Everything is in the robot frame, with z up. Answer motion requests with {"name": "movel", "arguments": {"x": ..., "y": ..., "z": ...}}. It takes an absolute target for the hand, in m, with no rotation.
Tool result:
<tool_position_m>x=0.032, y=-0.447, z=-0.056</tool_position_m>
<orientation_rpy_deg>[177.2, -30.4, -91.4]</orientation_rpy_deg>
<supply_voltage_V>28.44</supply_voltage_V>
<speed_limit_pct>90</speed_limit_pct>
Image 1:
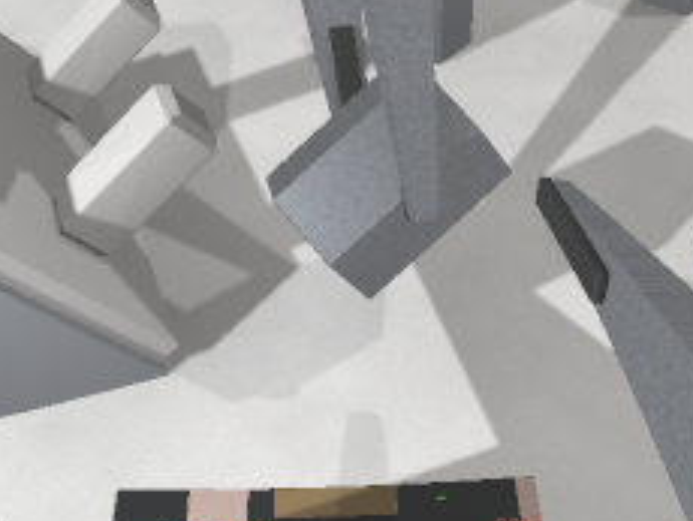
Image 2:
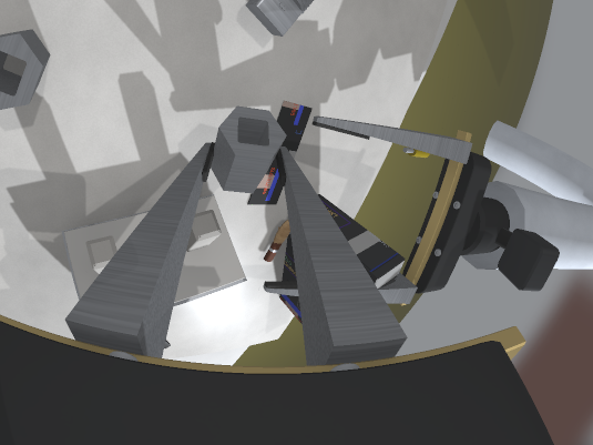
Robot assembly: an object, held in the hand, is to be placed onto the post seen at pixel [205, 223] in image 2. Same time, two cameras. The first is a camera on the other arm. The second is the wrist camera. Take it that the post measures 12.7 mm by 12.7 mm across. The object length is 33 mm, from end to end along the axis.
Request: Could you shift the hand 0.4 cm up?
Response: {"name": "movel", "arguments": {"x": 0.032, "y": -0.447, "z": -0.052}}

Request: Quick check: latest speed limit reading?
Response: 90%
